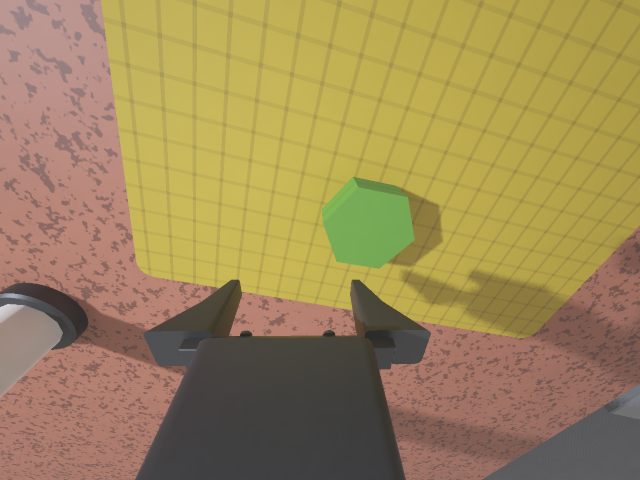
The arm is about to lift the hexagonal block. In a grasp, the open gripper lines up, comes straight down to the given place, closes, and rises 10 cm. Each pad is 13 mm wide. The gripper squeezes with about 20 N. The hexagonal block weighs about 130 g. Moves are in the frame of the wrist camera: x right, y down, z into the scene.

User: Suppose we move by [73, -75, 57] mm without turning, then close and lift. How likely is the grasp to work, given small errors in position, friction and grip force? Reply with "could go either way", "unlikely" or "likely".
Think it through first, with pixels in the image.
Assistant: Open fingertips: [349, 184] and [428, 185]
Their height above the table: 21 mm
Way in: a finger hits the hexagonal block at [350, 195].
Answer: unlikely

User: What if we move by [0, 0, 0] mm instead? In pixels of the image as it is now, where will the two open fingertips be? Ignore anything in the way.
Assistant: [241, 287] and [350, 287]

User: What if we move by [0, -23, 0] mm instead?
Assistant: [240, 250] and [350, 250]
